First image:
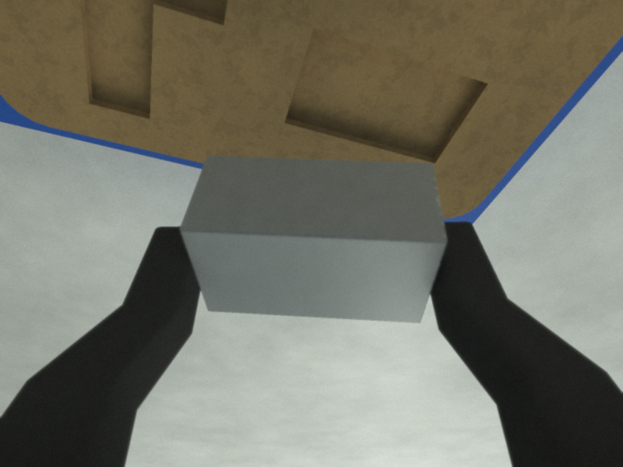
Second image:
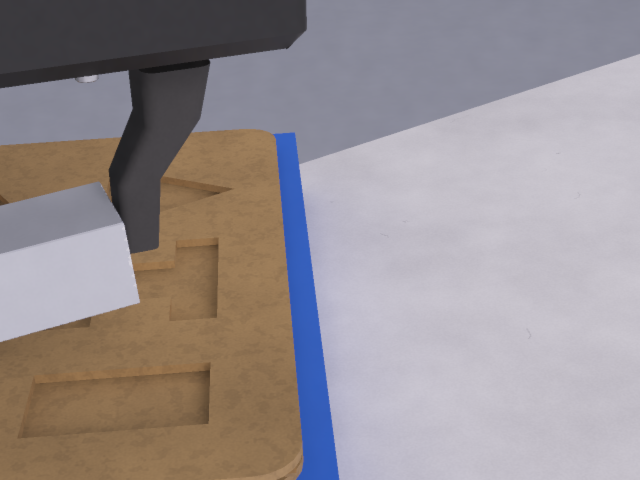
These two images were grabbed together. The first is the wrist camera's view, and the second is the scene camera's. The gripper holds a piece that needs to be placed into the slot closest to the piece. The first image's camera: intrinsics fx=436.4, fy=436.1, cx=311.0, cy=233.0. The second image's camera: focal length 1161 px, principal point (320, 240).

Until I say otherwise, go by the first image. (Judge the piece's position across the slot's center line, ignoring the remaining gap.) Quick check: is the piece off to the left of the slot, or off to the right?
It's off to the left.
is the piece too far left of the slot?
yes
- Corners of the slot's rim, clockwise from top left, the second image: (34, 375), (210, 362), (208, 423), (17, 438)
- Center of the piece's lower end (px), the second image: (33, 305)
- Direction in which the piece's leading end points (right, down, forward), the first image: [0.07, -0.74, 0.67]
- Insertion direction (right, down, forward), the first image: [0.02, -0.75, 0.66]
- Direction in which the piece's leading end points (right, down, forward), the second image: [0.10, 0.88, 0.47]
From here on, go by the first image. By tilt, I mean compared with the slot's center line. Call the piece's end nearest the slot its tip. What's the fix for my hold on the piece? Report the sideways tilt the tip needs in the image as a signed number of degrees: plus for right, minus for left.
-3°
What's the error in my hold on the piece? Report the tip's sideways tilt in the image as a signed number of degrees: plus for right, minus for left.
3°
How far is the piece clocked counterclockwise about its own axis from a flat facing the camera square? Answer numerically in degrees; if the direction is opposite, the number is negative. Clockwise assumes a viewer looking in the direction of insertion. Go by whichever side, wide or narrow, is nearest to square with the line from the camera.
4
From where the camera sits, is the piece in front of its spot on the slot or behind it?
behind
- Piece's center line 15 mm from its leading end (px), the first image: (314, 255)
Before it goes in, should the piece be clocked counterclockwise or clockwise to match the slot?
clockwise
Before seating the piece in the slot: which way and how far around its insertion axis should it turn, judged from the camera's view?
clockwise 18°
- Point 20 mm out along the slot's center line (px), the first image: (389, 149)
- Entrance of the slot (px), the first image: (382, 104)
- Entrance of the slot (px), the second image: (118, 398)
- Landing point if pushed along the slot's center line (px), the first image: (319, 116)
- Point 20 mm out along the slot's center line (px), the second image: (108, 334)
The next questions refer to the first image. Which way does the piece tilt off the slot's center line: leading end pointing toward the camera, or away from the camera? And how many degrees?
1 deg away
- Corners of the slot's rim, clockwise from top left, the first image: (313, 27), (488, 83), (435, 163), (284, 123)
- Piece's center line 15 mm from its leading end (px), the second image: (19, 250)
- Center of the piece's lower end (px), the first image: (318, 204)
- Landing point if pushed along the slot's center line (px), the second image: (55, 423)
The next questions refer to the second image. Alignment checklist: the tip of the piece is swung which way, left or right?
right
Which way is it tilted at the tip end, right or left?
right
